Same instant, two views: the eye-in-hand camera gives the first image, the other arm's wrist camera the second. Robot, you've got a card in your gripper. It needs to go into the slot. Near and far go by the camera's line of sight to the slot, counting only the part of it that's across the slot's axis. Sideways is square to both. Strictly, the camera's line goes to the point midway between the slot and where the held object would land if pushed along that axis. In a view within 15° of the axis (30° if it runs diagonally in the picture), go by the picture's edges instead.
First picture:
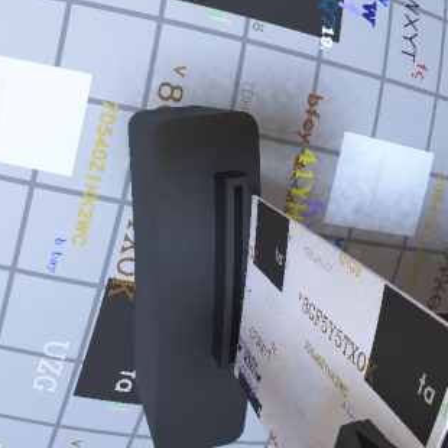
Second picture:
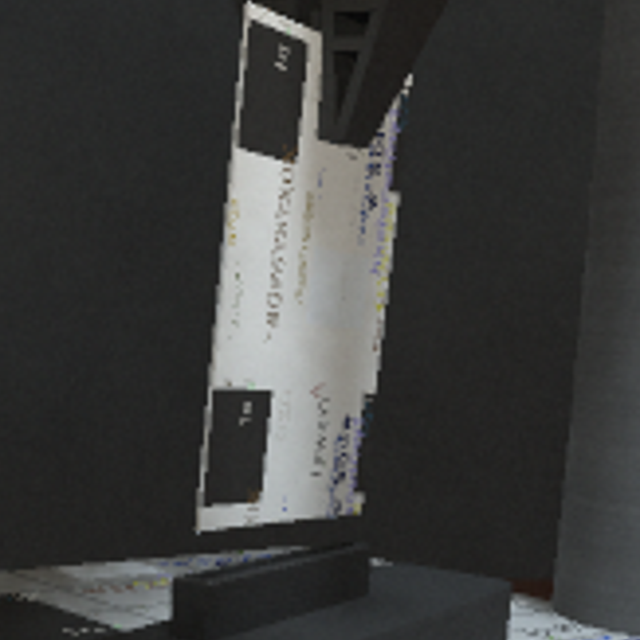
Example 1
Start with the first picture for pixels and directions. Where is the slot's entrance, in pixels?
[237, 279]
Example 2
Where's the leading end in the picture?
[246, 289]
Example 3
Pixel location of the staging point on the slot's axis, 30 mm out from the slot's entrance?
[278, 322]
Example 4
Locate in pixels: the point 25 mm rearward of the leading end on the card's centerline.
[279, 330]
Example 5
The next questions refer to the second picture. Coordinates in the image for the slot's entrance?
[281, 559]
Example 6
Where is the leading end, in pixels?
[285, 521]
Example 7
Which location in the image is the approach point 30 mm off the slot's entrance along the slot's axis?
[293, 399]
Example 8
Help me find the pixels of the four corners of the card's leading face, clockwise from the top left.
[199, 530], [353, 513], [357, 513], [204, 531]
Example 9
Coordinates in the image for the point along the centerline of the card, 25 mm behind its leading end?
[299, 388]
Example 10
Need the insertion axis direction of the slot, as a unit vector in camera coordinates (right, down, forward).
[-0.08, 0.98, 0.19]
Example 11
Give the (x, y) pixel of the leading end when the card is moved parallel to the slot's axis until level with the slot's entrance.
[282, 558]
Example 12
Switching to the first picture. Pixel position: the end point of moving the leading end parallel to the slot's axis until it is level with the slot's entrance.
[237, 280]
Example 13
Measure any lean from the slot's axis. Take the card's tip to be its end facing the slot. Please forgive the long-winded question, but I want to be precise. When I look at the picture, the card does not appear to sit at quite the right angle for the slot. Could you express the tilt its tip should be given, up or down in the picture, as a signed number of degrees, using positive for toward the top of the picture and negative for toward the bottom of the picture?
-2°
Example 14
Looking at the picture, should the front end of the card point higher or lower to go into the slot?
lower
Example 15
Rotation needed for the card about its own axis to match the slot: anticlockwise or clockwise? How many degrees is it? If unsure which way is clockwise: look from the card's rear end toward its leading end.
3° anticlockwise
